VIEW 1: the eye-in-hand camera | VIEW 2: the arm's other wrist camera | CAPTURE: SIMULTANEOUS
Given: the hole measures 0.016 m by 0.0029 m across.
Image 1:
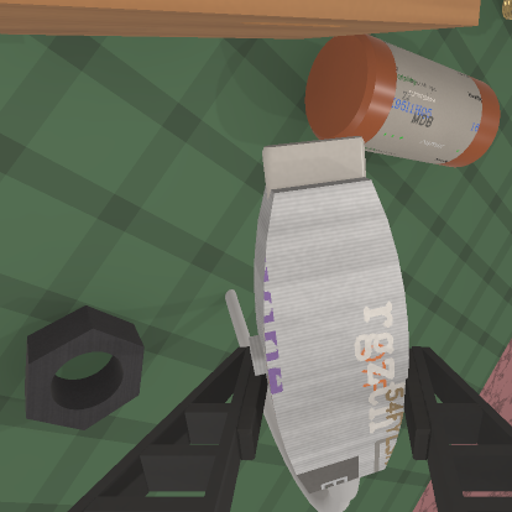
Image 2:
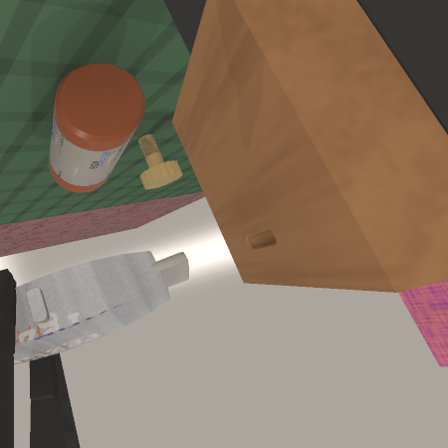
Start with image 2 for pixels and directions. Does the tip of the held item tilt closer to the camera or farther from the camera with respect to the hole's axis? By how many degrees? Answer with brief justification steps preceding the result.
If it were straight, the held item would be seen about 82° from end-on
It's seen about 83° from end-on
Its tail end leans 83 - 82 = 1° farther from the camera, so its tip points closer to the camera
Answer: Closer, 1 degree

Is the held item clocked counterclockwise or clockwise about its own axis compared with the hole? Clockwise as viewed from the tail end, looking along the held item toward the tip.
Counterclockwise

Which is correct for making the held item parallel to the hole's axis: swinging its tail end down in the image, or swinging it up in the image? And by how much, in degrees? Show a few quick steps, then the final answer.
Tip at (186, 266)
30 mm back along its center line: (68, 311)
If it were straight, that would be at (64, 301)
The difference has a component of 10.5 px down in the image
At about 4.17 px/mm, that's 10.5 / 4.17 = 2.5 mm
Its tail end leans asin(2.5 / 30) = 5° that way, so its tip points up in the image
Answer: Up, 5 degrees

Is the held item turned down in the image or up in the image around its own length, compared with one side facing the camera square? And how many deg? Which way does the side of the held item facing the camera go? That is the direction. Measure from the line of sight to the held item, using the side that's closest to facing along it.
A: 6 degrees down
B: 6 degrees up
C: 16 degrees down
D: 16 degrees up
D

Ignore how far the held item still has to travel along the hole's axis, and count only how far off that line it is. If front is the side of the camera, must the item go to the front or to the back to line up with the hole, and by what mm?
To the front, 1.5 mm.

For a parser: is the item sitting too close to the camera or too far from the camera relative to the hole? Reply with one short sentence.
It is too far from the camera.

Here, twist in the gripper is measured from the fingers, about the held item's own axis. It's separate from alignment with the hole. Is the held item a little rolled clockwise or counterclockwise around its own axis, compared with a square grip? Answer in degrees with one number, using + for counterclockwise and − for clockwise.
-17
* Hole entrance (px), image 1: (297, 24)
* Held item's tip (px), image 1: (314, 141)
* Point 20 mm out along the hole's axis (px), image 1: (302, 167)
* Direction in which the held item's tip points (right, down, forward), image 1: [-0.07, -0.96, -0.29]
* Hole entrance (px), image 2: (259, 240)
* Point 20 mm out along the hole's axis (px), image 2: (168, 266)
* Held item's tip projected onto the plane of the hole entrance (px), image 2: (259, 244)
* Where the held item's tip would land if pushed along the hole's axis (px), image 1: (311, 24)

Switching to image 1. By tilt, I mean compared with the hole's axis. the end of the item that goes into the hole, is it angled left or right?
left

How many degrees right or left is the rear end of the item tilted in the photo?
3° right.
